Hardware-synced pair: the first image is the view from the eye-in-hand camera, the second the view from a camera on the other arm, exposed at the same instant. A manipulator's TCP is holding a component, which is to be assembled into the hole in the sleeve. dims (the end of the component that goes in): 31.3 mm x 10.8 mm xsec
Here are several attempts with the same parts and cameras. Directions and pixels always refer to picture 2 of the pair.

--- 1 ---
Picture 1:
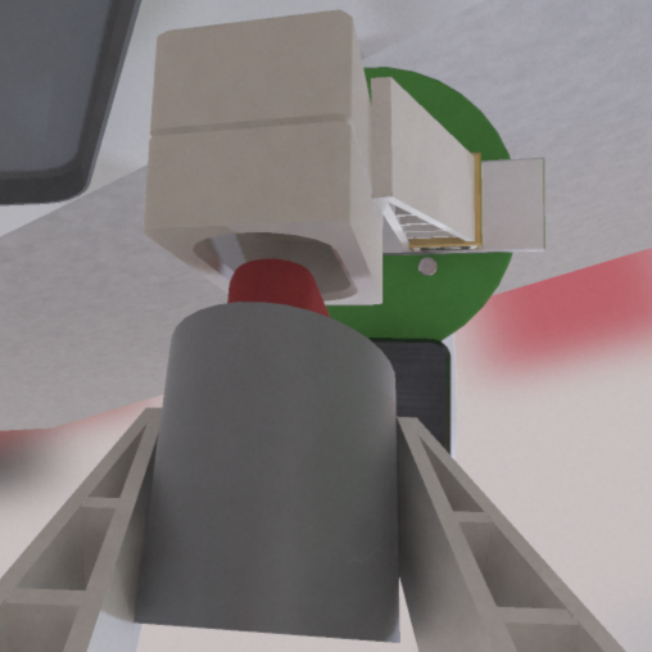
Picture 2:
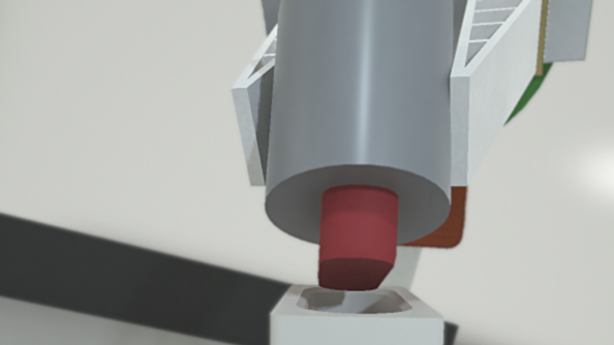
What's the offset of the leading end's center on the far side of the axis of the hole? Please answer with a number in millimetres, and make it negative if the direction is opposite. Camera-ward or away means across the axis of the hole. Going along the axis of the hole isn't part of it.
-5.9
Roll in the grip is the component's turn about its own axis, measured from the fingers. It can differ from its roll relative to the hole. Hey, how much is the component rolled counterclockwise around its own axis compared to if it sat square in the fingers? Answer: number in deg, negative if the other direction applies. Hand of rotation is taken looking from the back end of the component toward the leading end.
16
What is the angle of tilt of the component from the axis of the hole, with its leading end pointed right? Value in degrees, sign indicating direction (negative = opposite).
-1
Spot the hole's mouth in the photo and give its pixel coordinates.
(351, 297)
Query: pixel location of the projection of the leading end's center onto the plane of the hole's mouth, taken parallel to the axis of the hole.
(351, 301)

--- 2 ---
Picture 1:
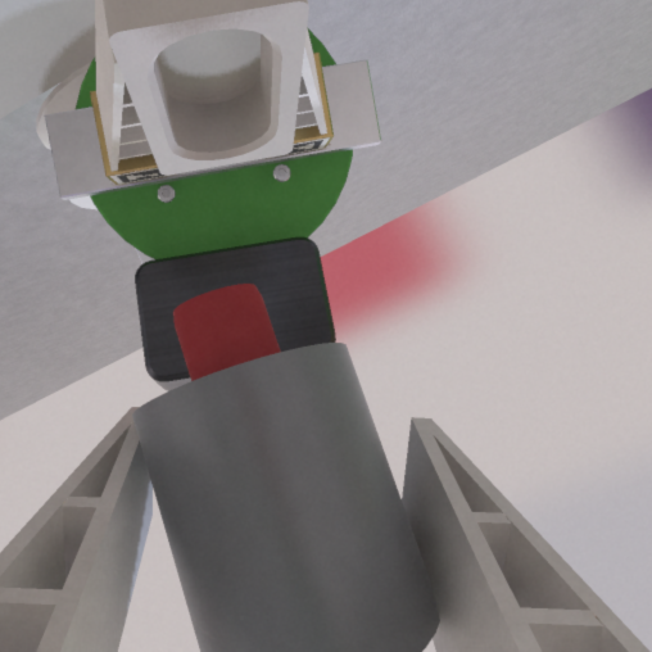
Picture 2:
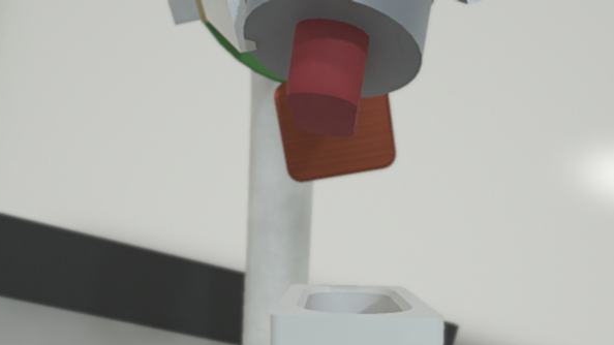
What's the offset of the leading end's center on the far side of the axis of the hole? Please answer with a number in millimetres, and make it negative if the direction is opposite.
0.3
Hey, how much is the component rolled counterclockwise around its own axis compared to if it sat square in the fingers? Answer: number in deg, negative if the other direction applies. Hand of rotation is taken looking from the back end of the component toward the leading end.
0
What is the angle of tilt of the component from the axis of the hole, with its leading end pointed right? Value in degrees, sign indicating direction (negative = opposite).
-8
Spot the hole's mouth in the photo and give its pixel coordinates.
(351, 297)
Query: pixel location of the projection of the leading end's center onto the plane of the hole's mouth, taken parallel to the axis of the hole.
(320, 296)
